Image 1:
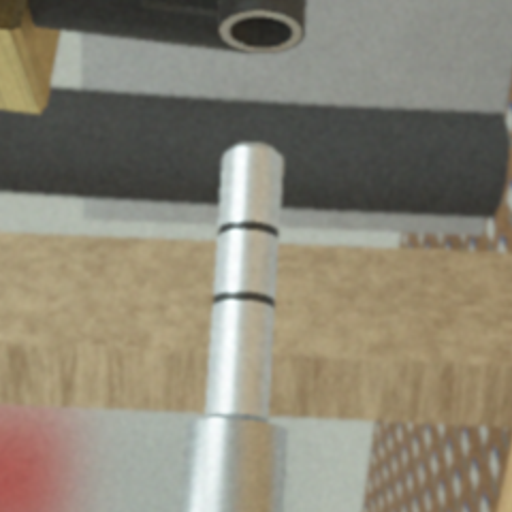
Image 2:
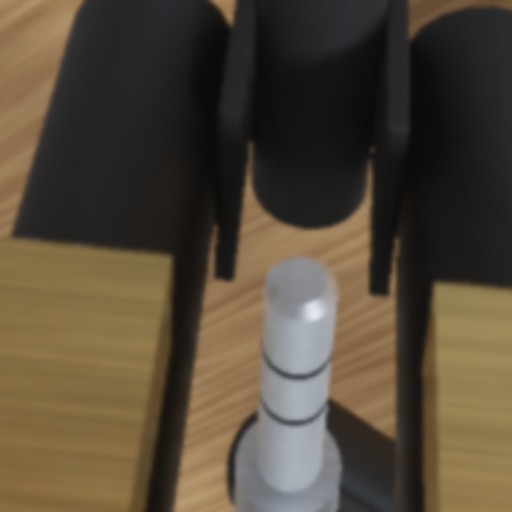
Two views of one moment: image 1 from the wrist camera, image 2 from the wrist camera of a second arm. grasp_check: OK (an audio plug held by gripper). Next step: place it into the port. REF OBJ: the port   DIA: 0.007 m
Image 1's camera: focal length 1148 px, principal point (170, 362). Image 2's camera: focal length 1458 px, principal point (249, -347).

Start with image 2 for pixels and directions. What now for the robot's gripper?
It's lined up and straight, so push it straight in.
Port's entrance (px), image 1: (261, 32)
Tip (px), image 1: (253, 151)
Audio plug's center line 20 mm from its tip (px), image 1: (242, 332)
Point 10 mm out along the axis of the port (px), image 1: (255, 116)
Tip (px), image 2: (301, 280)
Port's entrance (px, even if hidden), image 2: (309, 178)
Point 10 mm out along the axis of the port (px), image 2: (303, 253)
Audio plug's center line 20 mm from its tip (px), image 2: (292, 407)
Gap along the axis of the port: 13.9 mm
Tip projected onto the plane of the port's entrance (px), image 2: (309, 178)
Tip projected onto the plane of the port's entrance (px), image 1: (261, 32)
